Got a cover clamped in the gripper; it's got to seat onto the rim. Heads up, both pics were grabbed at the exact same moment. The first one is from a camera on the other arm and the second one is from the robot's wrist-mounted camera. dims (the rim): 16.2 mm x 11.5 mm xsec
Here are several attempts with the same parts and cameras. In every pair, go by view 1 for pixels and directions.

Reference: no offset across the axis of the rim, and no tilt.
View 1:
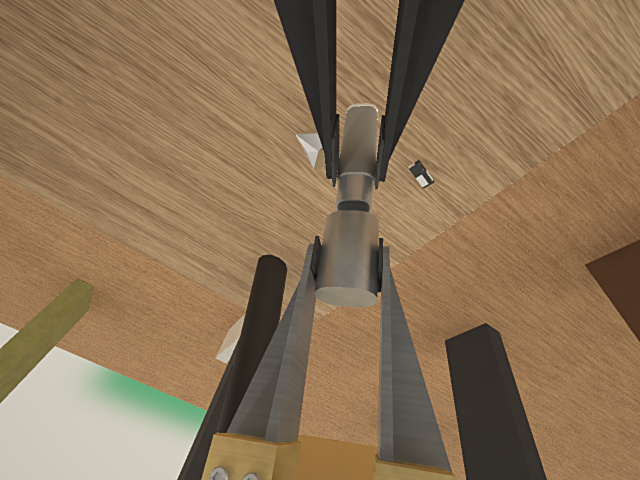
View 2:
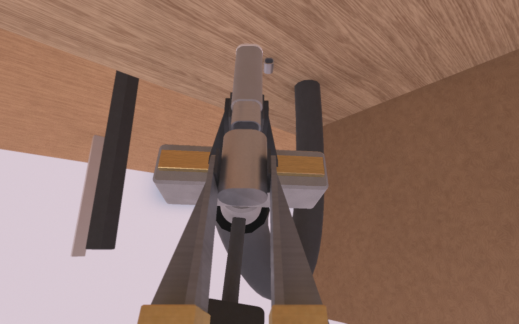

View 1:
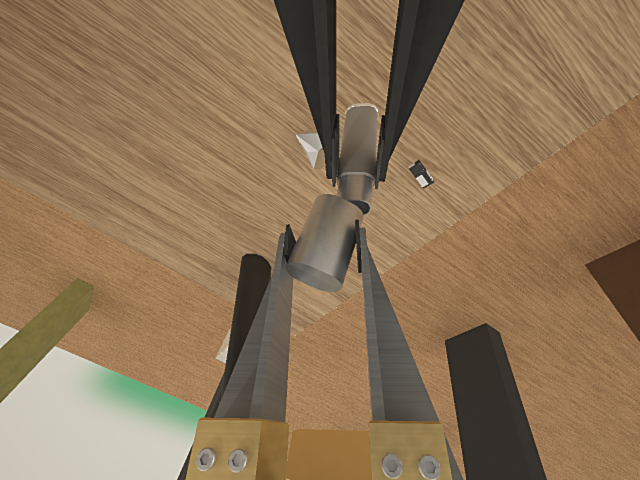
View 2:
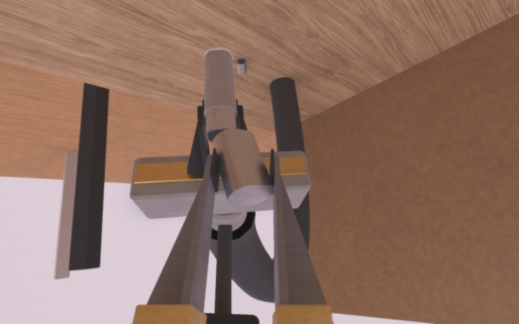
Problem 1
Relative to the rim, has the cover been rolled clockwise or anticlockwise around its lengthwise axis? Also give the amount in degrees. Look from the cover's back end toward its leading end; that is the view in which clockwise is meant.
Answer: 29 deg clockwise
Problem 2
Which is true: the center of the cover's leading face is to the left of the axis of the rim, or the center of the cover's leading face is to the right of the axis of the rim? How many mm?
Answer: 6.3 mm left
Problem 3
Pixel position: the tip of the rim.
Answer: (353, 208)
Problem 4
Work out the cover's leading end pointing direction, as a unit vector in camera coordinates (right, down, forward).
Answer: [0.31, -0.81, 0.49]

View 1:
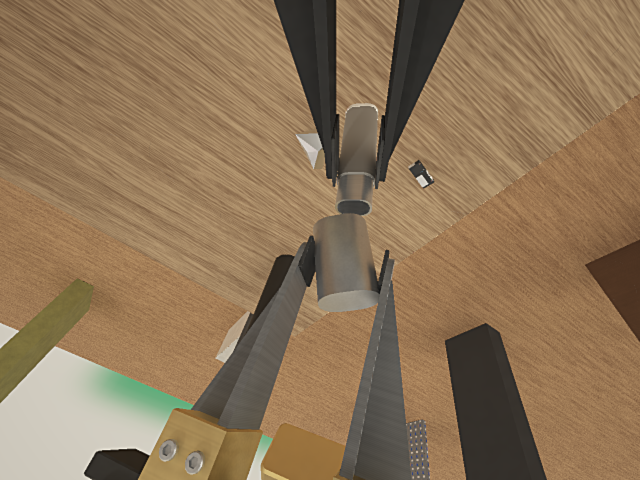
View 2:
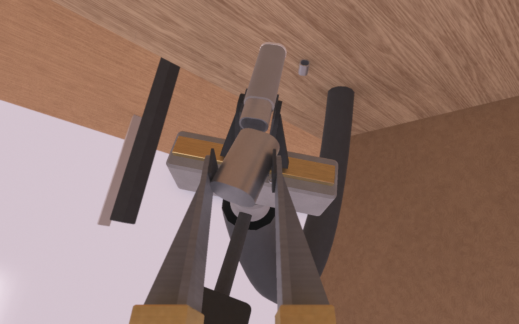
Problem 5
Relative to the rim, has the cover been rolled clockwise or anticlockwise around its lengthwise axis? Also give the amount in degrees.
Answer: 3 deg anticlockwise
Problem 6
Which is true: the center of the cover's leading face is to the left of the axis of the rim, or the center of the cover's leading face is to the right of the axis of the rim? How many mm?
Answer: 5.1 mm left
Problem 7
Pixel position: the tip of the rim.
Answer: (353, 208)
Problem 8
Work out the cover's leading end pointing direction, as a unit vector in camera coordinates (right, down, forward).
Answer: [-0.07, -0.82, 0.57]

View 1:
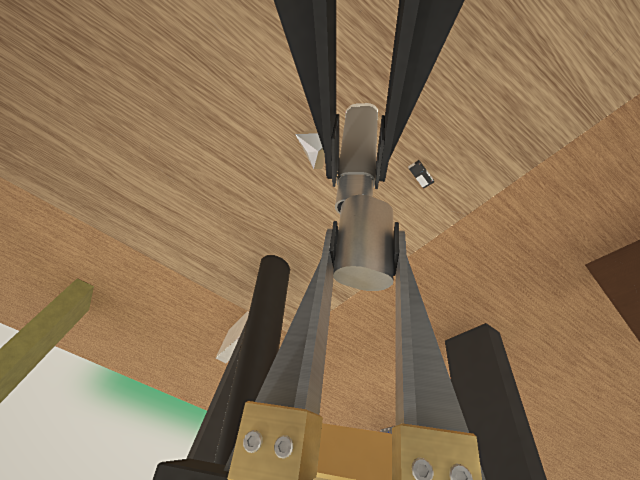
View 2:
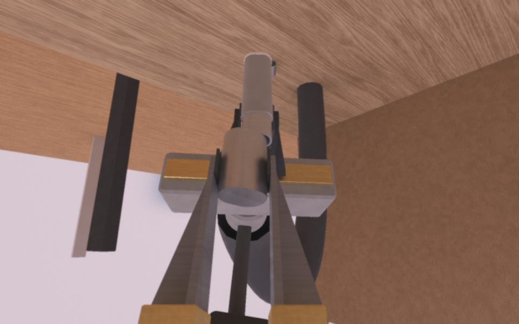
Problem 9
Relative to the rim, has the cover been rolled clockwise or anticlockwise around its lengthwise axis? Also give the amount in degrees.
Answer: 29 deg clockwise
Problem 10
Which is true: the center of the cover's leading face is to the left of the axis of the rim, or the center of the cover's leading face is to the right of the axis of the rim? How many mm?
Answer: 5.9 mm right
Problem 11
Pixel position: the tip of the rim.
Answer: (353, 208)
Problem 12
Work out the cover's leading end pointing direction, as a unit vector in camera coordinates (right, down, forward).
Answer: [0.13, -0.83, 0.54]
